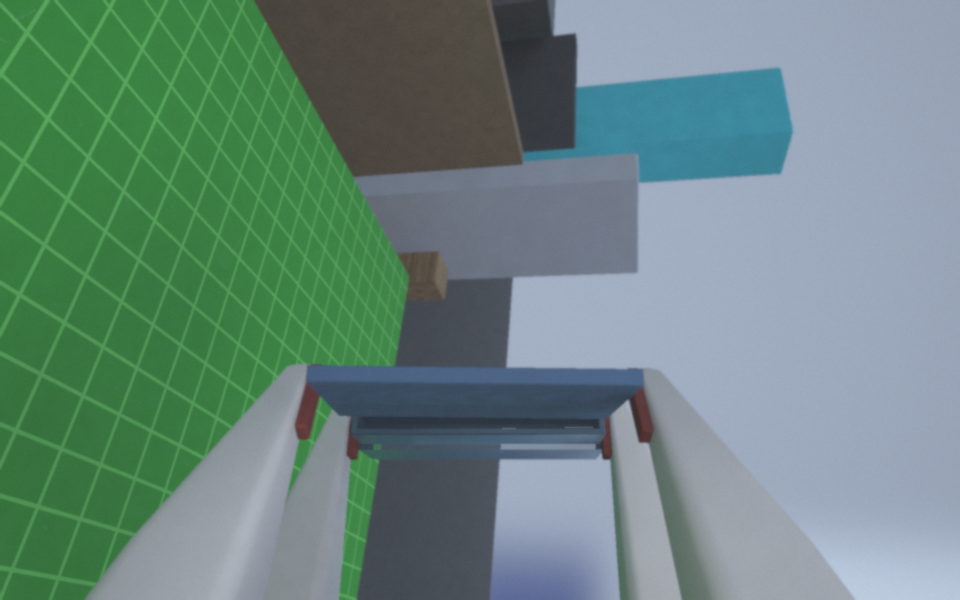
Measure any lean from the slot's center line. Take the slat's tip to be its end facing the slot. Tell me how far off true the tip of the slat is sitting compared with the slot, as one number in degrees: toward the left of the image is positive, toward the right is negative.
4°

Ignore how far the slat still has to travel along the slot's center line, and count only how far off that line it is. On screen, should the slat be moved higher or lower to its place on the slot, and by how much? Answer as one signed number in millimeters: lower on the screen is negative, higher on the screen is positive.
+1.2 mm

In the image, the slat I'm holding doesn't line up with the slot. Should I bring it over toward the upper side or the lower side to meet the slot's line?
upper

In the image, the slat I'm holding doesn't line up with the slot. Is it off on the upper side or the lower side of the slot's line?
lower
